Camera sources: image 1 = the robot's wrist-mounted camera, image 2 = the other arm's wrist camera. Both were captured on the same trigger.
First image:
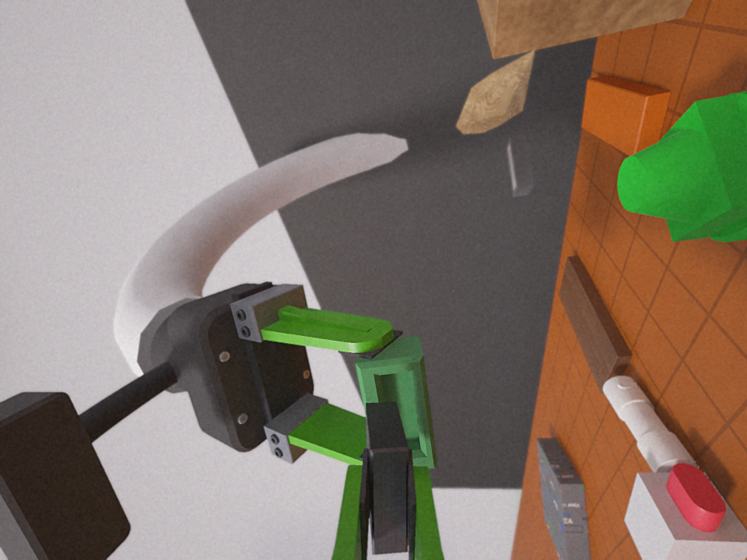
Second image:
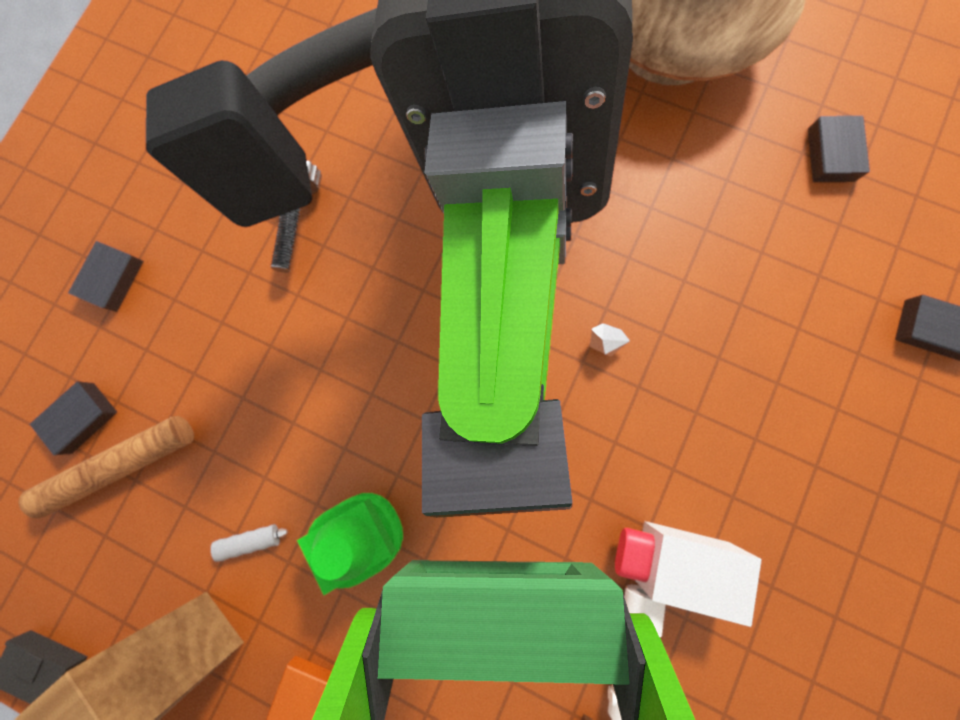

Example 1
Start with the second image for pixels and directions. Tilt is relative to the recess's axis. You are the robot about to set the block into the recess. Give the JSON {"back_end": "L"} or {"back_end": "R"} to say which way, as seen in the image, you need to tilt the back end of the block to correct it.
{"back_end": "R"}
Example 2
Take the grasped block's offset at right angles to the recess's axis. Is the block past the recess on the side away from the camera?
No
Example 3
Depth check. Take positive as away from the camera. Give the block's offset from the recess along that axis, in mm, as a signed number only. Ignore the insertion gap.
-7.3
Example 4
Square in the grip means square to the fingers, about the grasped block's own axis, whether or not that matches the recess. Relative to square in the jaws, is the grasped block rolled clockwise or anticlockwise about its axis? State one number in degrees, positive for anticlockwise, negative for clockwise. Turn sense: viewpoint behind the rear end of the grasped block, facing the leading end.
0
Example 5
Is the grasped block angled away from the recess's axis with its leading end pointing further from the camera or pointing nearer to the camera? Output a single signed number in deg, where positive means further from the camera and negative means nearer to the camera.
-7
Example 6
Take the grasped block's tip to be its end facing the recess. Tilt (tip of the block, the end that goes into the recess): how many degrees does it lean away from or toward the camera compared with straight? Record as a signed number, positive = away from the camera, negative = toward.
-7°
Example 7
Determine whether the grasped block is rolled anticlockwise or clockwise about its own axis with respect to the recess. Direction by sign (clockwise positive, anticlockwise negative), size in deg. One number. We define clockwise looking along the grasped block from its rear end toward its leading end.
8
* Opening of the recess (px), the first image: (401, 416)
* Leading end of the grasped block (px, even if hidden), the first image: (381, 446)
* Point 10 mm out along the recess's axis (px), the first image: (402, 436)
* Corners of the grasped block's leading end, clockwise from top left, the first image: (367, 403), (394, 402), (394, 486), (369, 488)
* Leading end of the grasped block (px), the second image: (498, 512)
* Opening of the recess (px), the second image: (495, 567)
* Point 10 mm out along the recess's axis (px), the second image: (494, 521)
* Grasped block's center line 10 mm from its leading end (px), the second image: (496, 466)
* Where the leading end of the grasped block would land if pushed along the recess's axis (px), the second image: (499, 573)
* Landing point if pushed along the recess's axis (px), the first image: (381, 421)
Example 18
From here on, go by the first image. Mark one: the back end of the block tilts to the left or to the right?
right
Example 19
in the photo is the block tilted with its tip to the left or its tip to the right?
left
